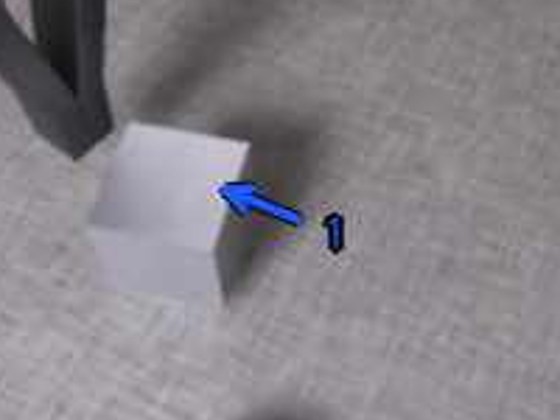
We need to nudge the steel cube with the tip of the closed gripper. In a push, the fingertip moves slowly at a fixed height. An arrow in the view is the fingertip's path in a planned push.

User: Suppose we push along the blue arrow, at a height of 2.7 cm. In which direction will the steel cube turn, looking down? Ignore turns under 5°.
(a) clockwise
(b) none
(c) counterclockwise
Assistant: c

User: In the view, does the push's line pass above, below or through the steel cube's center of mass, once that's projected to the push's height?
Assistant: Above it

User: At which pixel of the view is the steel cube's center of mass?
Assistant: (178, 217)

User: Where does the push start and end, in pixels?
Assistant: From (298, 219) to (226, 190)
